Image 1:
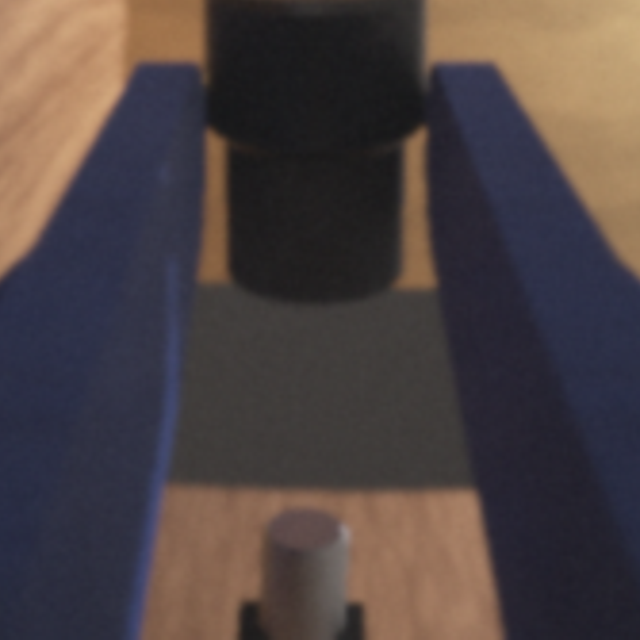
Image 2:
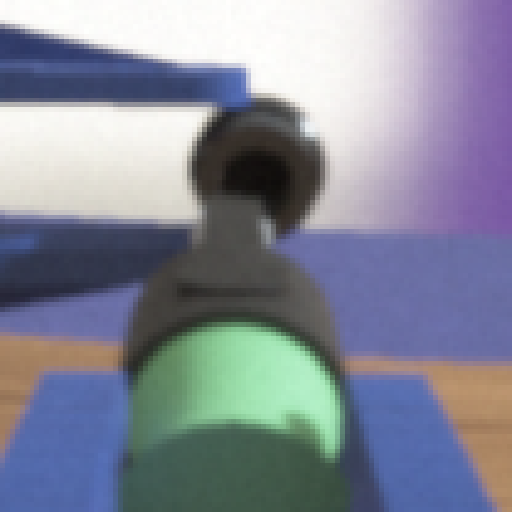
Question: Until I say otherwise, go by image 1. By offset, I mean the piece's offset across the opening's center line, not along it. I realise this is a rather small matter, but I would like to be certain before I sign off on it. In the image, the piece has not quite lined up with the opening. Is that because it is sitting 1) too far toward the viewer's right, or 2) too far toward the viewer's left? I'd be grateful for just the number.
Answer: 2

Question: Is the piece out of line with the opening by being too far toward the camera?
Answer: Yes
